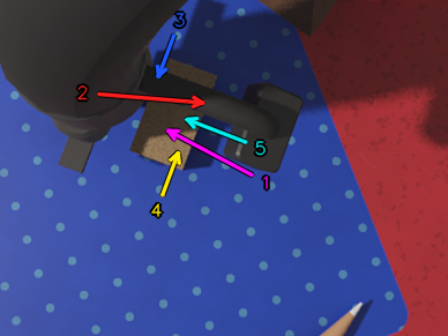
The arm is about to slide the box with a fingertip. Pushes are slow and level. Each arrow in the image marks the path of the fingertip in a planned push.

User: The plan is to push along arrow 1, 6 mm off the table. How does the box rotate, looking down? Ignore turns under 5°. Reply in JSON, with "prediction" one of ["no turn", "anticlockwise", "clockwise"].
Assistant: {"prediction": "clockwise"}

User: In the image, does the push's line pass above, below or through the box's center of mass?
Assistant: Below it

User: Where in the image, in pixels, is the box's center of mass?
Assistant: (173, 114)

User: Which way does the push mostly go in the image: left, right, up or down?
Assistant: left

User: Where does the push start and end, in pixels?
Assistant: From (251, 175) to (168, 130)
